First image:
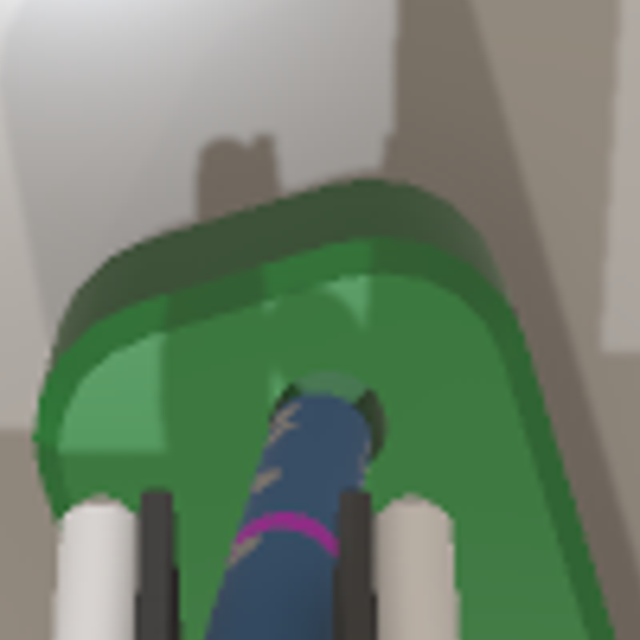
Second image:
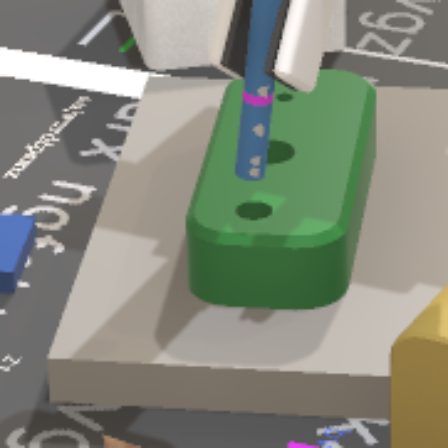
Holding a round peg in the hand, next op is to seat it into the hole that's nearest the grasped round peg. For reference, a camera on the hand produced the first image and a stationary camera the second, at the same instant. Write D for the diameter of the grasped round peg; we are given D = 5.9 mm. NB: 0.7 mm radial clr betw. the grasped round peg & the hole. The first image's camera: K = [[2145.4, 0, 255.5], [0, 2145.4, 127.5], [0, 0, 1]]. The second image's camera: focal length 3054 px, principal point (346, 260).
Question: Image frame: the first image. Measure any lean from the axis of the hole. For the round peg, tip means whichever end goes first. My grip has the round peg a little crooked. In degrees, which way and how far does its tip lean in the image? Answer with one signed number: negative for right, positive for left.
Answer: -7°

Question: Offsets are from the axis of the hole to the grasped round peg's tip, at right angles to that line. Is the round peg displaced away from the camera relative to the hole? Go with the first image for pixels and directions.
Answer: No
